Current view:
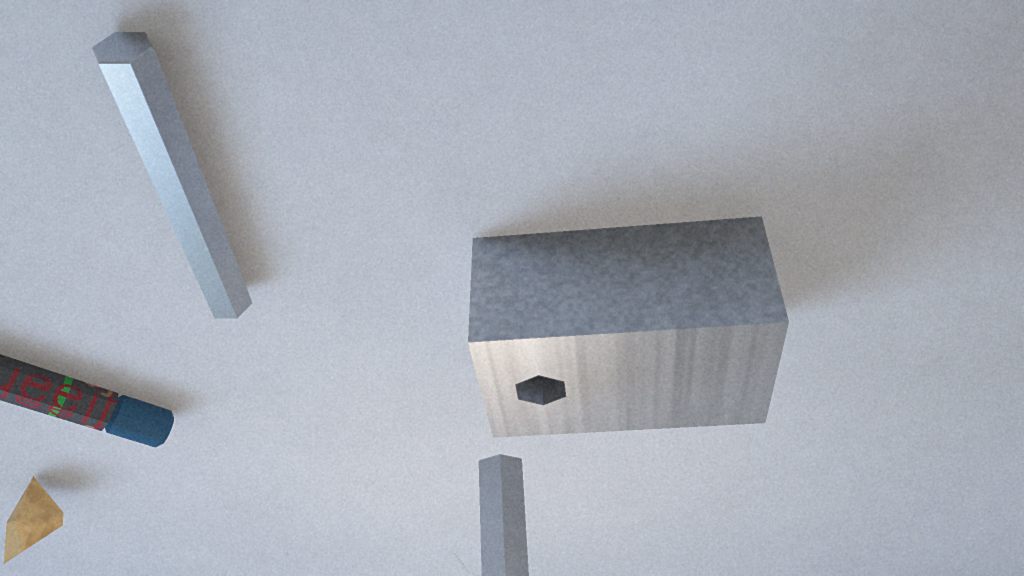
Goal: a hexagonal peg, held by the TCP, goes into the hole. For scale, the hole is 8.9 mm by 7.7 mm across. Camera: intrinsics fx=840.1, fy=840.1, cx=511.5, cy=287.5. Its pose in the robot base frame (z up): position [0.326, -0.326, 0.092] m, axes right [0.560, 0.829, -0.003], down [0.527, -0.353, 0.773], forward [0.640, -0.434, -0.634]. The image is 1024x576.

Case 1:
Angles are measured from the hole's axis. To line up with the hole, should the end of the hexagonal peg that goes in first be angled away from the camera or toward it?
away
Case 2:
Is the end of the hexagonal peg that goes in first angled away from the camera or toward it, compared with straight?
toward
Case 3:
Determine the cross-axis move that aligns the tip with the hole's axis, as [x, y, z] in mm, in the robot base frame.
[-0.9, 8.2, 0.0]
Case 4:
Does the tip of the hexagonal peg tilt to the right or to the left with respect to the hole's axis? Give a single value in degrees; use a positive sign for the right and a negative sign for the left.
-2.9
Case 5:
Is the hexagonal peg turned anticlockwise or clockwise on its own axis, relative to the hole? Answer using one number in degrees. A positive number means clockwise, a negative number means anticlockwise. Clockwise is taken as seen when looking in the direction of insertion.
+6.5
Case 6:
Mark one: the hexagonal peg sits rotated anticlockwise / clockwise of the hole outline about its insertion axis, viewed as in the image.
clockwise
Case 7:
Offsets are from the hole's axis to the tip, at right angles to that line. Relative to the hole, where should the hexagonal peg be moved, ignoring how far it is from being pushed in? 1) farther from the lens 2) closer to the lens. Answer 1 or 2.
2
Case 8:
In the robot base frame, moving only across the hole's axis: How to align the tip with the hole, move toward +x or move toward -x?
-x
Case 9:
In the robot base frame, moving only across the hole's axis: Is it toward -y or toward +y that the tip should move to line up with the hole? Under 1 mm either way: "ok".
+y
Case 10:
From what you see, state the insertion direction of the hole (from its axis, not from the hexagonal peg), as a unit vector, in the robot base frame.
[0.00, 0.00, -1.00]
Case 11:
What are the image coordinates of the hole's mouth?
(540, 390)
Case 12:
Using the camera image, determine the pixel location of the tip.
(500, 463)
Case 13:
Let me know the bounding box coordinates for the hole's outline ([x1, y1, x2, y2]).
[515, 375, 566, 404]
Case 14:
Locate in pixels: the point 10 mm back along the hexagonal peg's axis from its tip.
(503, 526)
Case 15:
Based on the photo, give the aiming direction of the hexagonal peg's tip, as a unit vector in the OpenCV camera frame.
[-0.05, -0.81, 0.59]
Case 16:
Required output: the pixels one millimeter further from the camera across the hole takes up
3.4
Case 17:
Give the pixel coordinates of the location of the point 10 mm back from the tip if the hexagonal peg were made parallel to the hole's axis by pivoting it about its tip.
(499, 525)
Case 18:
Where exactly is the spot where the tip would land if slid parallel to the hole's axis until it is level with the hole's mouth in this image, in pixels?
(501, 408)
